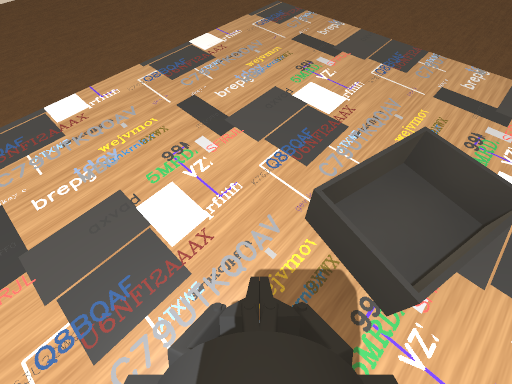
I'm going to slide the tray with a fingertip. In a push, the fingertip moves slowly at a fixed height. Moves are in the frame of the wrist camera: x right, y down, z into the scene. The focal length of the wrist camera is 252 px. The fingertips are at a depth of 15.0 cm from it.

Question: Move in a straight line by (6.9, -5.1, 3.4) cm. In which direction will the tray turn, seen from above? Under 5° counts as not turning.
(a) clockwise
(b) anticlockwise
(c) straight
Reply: a

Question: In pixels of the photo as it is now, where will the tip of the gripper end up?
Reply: (352, 200)

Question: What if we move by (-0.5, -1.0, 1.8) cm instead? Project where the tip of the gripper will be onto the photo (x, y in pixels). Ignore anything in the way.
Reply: (252, 262)

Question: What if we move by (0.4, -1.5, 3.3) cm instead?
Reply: (264, 250)

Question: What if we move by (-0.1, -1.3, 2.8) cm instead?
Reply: (257, 254)
